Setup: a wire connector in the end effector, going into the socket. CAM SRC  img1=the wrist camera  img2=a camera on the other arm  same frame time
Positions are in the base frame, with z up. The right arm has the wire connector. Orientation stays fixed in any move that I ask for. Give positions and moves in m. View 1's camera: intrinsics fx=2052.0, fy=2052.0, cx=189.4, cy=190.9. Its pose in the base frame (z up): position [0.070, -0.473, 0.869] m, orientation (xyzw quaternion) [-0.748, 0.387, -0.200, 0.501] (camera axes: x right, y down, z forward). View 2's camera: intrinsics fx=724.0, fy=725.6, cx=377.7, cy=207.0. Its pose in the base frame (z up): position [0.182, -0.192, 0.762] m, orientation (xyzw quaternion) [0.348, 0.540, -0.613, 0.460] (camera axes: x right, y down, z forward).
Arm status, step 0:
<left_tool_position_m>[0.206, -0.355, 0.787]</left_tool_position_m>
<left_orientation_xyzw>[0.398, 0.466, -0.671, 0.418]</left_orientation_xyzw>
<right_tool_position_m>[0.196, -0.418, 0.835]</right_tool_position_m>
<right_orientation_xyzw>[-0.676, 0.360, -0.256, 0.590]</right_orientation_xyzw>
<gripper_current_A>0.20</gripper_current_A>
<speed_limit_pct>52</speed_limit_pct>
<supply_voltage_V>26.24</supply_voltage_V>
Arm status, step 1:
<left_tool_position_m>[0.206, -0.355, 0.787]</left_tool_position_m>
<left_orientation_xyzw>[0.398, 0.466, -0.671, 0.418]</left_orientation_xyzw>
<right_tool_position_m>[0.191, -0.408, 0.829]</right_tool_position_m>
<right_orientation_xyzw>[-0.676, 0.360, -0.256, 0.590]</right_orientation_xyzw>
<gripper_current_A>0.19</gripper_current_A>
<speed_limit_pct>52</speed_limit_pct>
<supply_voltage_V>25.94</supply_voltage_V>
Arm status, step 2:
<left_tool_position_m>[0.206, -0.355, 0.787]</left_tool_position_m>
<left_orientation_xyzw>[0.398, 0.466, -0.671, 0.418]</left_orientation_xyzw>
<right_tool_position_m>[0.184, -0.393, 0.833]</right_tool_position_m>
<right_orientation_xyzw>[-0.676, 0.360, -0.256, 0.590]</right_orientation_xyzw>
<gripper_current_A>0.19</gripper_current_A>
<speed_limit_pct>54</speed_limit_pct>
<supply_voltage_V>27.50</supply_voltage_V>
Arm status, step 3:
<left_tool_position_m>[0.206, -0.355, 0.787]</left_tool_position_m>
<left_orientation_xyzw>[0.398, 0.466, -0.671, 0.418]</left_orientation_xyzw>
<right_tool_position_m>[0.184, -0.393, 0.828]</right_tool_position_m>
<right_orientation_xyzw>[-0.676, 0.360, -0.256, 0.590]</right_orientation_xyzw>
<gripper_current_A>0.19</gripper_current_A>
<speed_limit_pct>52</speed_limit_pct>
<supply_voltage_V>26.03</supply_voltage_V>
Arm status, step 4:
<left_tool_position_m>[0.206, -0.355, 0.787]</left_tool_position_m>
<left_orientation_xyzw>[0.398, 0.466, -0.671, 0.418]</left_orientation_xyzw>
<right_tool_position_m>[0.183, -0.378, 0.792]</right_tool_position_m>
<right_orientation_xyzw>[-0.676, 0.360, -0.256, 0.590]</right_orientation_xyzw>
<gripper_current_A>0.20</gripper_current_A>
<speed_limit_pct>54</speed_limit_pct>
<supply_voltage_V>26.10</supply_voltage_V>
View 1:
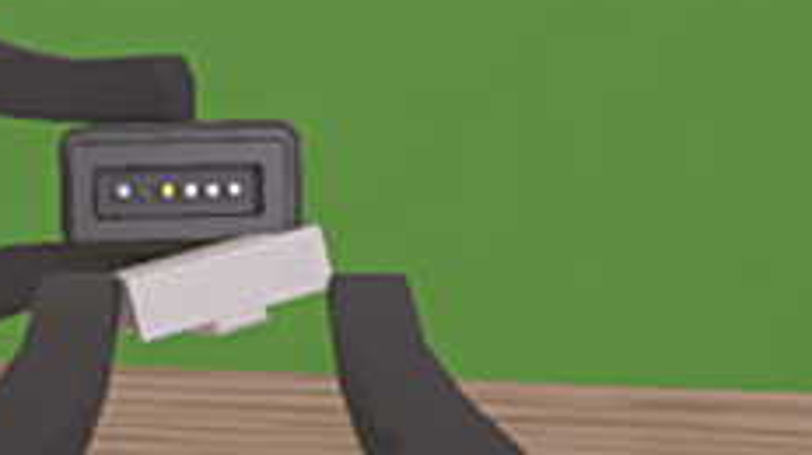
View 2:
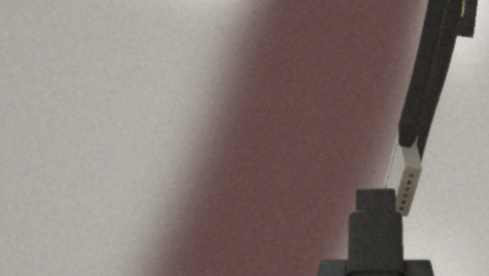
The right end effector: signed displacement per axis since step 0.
[-0.013, 0.040, -0.043]
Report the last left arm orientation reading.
[0.398, 0.466, -0.671, 0.418]
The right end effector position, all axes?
[0.183, -0.378, 0.792]
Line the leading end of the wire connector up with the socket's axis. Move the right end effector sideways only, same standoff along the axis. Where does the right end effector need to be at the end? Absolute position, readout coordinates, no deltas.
[0.186, -0.377, 0.799]
